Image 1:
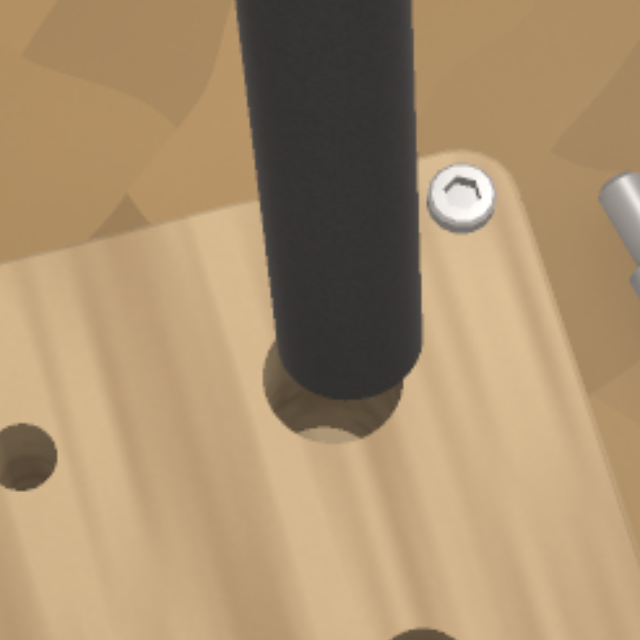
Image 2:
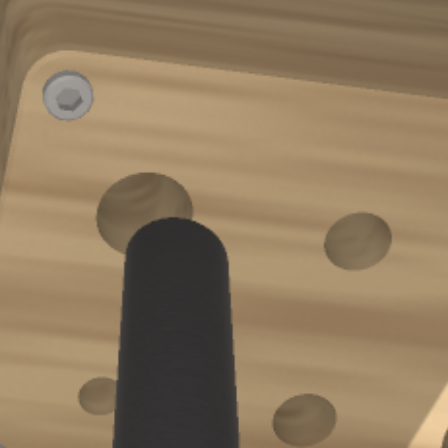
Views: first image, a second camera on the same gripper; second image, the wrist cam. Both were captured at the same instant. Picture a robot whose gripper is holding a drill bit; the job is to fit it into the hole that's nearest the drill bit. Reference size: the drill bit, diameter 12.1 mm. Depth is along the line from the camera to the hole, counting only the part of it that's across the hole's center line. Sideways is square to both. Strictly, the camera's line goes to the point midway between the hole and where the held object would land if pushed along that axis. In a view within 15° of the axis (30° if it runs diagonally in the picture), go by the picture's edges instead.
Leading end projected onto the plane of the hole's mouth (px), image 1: [346, 392]
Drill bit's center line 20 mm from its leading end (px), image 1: [339, 199]
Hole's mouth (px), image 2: [144, 215]
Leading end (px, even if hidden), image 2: [176, 256]
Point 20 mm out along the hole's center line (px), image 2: [179, 306]
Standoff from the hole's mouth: 10.4 mm
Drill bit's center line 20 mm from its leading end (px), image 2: [176, 355]
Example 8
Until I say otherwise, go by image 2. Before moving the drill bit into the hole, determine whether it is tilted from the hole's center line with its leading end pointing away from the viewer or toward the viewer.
Away
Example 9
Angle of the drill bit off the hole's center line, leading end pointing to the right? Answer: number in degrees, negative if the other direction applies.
+11
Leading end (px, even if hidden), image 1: [350, 346]
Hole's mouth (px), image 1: [333, 377]
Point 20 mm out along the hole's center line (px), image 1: [340, 284]
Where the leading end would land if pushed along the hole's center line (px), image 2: [158, 211]
